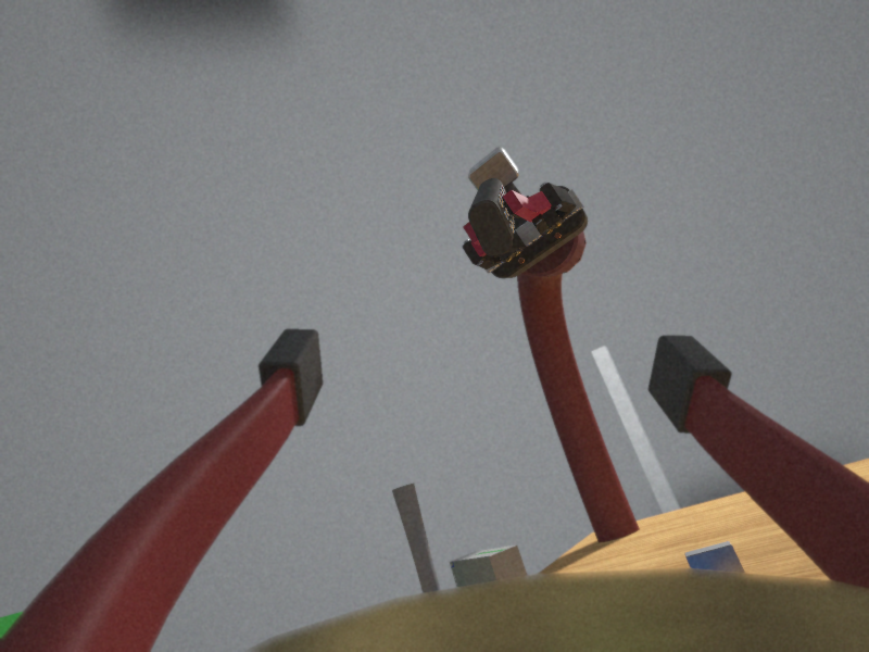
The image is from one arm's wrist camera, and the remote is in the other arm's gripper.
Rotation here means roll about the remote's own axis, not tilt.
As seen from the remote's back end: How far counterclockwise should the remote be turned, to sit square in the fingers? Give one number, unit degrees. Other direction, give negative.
-11.5

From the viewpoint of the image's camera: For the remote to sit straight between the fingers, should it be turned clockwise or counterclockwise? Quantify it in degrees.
11.5° counterclockwise
